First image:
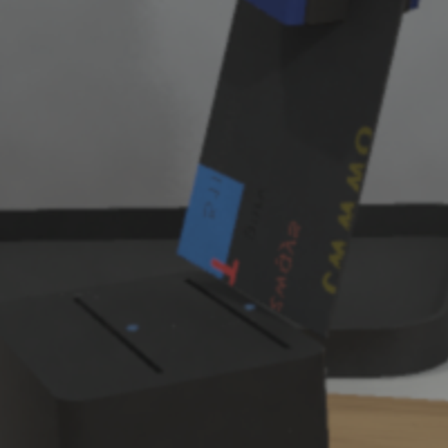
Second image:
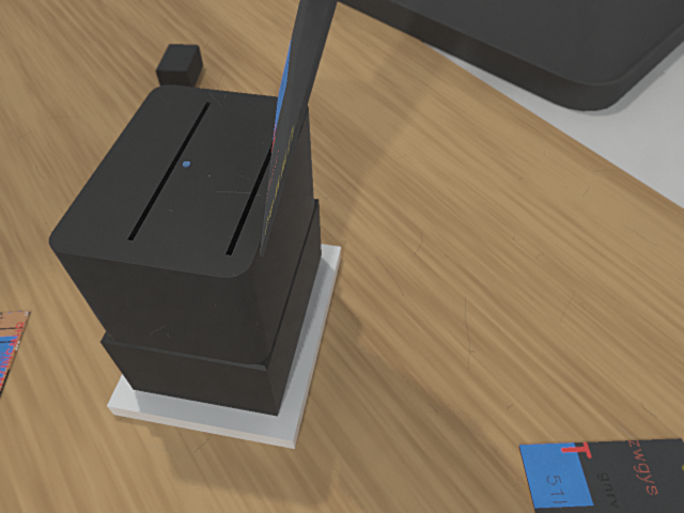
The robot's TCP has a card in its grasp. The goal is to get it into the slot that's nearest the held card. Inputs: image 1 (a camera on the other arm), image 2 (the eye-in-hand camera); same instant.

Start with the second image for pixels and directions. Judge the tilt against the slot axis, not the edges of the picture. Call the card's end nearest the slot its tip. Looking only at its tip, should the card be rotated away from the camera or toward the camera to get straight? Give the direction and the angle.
Toward the camera, 9°
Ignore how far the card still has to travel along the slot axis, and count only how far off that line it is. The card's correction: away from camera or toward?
Away from the camera.
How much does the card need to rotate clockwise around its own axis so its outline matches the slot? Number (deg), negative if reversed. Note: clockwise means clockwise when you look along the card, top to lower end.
11
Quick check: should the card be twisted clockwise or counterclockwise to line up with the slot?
clockwise
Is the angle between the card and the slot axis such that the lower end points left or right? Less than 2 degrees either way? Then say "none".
Left
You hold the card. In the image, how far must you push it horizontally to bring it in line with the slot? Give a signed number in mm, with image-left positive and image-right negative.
+2.8 mm
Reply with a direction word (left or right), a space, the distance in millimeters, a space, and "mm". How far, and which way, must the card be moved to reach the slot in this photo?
left 2.8 mm
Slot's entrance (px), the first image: (233, 311)
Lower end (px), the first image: (247, 293)
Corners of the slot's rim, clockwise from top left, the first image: (184, 281), (190, 280), (290, 346), (283, 347)
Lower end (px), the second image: (271, 167)
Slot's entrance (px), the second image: (261, 174)
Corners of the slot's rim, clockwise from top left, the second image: (284, 113), (289, 113), (232, 252), (226, 251)
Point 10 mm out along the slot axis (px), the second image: (256, 144)
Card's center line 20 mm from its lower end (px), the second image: (286, 108)
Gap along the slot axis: 3.0 mm
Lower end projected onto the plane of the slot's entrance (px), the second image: (272, 176)
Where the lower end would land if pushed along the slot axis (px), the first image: (247, 308)
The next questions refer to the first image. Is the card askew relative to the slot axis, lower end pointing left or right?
Left
